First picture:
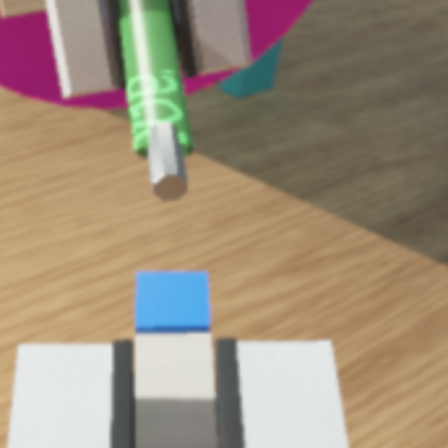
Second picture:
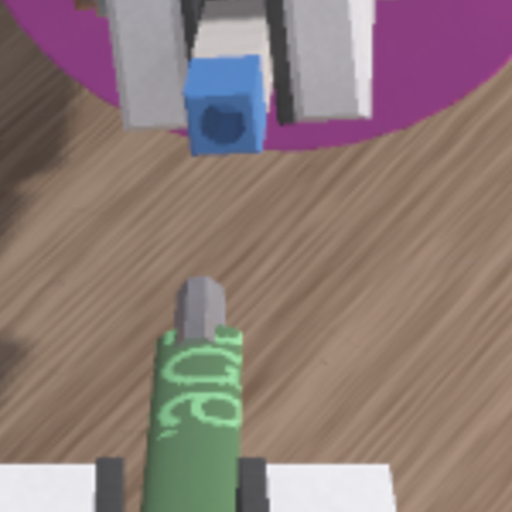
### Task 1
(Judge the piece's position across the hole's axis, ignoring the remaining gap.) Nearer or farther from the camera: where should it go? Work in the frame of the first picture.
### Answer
nearer

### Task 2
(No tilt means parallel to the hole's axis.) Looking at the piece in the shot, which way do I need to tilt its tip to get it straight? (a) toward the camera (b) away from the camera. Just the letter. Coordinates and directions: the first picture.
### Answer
a

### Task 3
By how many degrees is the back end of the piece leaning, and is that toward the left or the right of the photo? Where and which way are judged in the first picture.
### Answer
4°, toward the left.
